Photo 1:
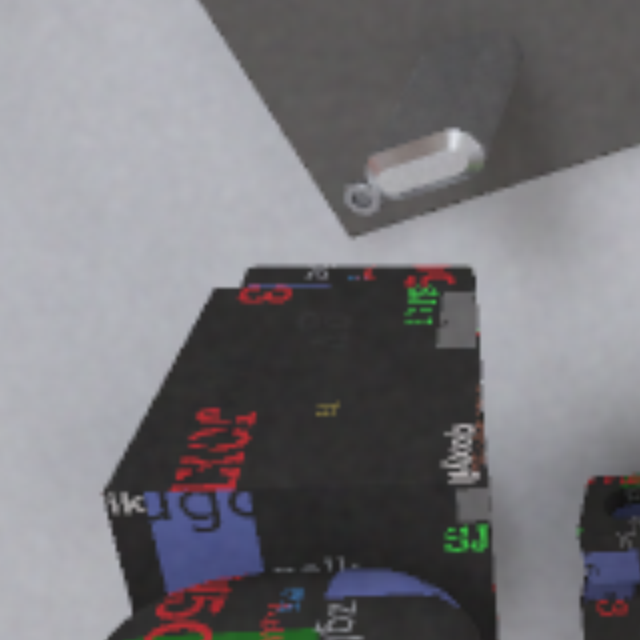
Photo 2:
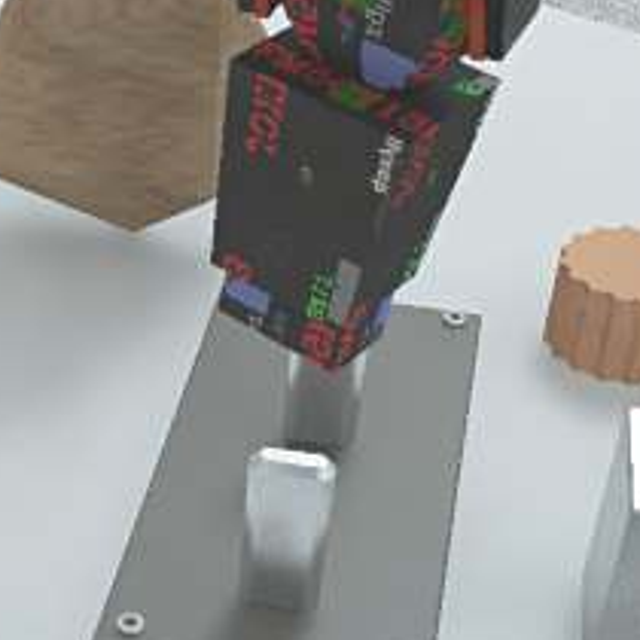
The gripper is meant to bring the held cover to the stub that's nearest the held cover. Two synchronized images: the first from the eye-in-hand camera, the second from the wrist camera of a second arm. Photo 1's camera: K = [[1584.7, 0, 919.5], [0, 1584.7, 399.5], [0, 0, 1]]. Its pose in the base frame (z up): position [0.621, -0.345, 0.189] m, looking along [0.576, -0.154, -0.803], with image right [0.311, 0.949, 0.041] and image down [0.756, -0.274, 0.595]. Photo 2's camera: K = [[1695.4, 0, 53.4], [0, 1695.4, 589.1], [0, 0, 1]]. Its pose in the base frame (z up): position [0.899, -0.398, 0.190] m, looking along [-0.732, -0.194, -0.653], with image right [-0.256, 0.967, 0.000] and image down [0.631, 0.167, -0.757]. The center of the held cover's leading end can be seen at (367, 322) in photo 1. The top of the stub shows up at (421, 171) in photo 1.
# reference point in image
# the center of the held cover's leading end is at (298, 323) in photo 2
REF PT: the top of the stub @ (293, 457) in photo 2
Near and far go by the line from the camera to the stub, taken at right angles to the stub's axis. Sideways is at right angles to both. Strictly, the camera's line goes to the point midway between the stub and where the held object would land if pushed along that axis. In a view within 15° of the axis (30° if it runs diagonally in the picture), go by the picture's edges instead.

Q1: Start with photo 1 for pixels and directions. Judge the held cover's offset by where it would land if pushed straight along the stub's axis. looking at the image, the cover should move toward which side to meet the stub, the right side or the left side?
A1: the left side
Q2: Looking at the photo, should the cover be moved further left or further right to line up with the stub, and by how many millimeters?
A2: Further left, 1 mm
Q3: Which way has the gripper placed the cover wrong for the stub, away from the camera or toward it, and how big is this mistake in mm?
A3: Away from the camera, 3 mm.
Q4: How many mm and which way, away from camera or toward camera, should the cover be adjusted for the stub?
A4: 3 mm toward the camera.
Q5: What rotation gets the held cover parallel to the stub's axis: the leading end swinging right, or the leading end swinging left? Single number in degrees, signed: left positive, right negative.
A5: -7
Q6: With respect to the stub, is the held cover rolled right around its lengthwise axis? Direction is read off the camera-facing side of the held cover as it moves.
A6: yes
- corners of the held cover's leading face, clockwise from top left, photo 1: (243, 265), (474, 263), (482, 375), (263, 380)
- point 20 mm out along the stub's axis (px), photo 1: (379, 269)
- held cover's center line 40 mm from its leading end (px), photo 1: (319, 608)
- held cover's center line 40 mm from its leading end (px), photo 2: (367, 70)
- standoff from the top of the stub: 25 mm
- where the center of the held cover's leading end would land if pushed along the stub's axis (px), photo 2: (283, 465)
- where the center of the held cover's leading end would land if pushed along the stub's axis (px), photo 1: (423, 194)
